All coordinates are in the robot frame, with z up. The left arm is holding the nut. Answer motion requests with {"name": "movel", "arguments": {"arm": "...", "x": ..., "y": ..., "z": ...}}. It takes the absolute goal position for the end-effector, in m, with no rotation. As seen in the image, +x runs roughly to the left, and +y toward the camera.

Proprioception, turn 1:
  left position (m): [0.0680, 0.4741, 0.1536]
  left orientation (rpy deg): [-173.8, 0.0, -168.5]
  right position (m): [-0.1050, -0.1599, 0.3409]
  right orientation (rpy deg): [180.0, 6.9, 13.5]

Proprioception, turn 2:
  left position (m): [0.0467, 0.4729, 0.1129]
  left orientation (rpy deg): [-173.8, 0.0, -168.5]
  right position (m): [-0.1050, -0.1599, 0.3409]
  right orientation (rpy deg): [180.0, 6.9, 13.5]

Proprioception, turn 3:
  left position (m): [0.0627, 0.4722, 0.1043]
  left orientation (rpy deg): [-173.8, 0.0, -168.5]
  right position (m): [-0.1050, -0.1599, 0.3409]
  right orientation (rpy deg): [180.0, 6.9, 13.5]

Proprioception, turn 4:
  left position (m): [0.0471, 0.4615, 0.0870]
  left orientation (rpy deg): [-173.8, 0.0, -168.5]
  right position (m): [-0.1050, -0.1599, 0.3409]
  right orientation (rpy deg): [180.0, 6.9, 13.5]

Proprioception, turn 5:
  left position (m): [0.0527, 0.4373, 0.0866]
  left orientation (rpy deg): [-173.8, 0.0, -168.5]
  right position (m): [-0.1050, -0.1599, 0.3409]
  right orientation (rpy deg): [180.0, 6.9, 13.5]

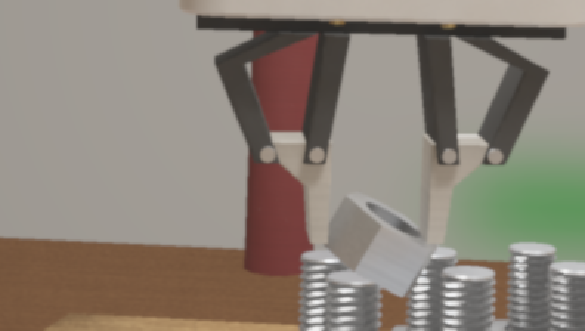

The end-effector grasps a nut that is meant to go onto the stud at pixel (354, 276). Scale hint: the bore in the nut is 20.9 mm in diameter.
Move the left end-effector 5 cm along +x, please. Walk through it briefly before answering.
Now at [0.0527, 0.4373, 0.0866]
Move by [0.0500, 0.0000, 0.0000]
x: 0.0527 + 0.0500 = 0.1027
y: 0.4373 + 0.0000 = 0.4373
z: 0.0866 + 0.0000 = 0.0866
Final answer: {"name": "movel", "arguments": {"arm": "left", "x": 0.1027, "y": 0.4373, "z": 0.0866}}

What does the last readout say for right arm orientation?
[180.0, 6.9, 13.5]

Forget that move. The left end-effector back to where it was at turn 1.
{"name": "movel", "arguments": {"arm": "left", "x": 0.0680, "y": 0.4741, "z": 0.1536}}
